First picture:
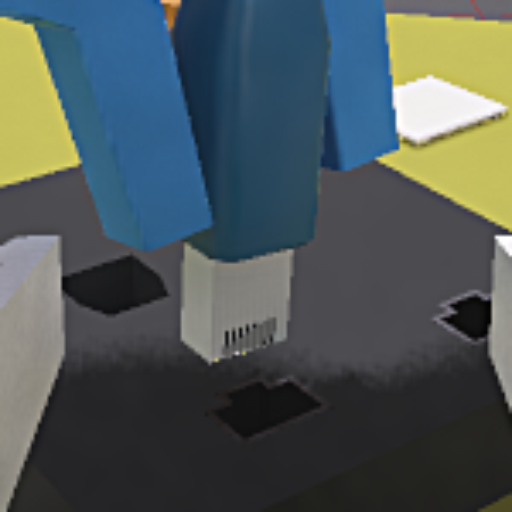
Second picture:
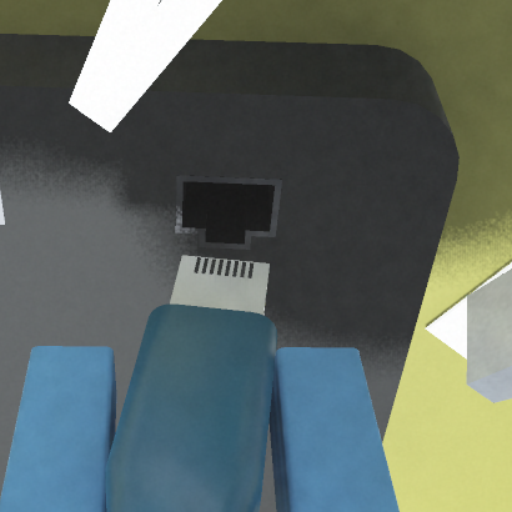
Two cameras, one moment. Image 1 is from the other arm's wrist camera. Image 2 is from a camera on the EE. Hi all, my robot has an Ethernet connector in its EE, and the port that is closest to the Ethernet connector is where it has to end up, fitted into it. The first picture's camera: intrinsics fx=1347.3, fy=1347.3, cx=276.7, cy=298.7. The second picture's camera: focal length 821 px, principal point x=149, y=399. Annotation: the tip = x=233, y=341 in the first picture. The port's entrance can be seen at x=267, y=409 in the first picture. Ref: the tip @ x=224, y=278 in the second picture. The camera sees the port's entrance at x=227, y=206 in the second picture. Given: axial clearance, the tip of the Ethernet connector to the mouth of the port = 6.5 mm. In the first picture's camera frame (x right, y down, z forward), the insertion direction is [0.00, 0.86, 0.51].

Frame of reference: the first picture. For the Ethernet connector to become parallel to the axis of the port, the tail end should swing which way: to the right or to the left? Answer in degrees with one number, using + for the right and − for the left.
-4
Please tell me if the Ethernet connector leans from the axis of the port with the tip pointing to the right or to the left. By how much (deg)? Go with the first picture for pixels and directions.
4° left
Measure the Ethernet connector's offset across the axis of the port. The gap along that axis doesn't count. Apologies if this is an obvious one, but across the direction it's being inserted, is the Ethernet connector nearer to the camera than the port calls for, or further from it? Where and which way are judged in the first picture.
further
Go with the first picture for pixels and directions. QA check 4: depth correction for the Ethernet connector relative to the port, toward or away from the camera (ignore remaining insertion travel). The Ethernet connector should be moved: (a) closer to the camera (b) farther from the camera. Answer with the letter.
a
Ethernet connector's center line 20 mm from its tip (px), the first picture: x=241, y=195
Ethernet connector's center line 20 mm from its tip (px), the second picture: x=205, y=377
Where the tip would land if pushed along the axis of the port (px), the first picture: x=234, y=383
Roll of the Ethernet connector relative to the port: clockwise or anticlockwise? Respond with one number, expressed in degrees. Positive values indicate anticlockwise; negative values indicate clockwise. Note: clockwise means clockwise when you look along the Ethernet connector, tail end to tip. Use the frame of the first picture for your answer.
0
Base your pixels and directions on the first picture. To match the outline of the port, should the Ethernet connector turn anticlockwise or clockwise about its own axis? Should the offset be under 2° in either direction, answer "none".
none
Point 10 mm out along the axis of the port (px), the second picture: x=225, y=248
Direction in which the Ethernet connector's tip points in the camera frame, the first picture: [-0.06, 0.88, 0.46]
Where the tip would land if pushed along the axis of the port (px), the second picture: x=225, y=251
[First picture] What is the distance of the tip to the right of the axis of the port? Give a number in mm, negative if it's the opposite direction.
-4.2
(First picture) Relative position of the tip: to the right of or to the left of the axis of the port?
Left
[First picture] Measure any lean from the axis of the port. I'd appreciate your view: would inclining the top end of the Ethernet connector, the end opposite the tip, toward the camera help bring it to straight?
Yes
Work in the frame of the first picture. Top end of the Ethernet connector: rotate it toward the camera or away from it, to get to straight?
Toward
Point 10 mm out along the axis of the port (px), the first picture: x=267, y=341
